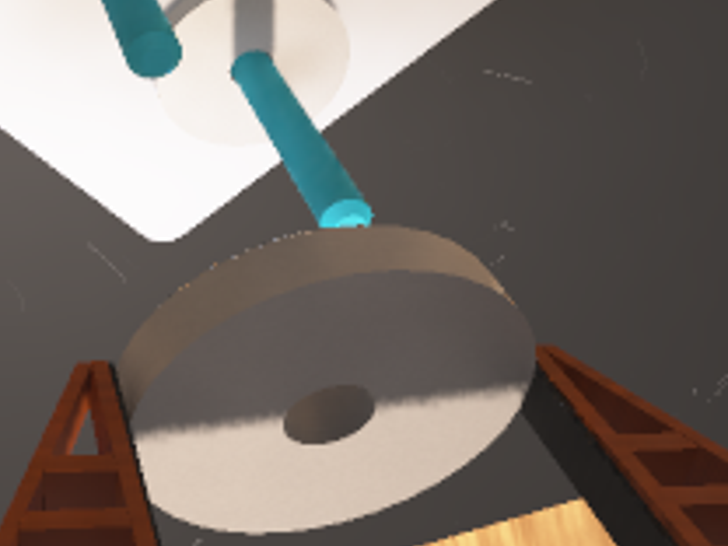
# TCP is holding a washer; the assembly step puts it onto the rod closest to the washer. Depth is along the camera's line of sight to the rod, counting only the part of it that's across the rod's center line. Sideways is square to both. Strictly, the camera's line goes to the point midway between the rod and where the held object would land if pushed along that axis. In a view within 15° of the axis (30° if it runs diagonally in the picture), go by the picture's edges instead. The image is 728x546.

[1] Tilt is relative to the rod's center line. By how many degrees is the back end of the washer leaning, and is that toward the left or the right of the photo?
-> 2°, toward the right.

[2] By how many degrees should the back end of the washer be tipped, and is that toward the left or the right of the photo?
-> 2°, toward the left.
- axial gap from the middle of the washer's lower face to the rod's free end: 54.0 mm
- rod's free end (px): (157, 62)
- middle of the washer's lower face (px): (304, 365)
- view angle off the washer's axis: 59°
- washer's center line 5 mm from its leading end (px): (324, 406)
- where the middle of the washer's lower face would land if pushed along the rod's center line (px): (176, 92)

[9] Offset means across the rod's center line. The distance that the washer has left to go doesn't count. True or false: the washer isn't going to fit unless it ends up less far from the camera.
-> True

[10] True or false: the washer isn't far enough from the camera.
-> False

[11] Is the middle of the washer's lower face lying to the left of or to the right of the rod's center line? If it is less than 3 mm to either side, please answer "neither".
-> neither

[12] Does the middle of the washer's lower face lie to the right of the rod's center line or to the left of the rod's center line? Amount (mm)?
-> right, 0.7 mm
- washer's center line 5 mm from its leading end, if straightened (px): (322, 404)

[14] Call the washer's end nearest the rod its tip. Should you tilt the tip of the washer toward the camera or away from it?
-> away
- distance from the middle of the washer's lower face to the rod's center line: 7.2 mm
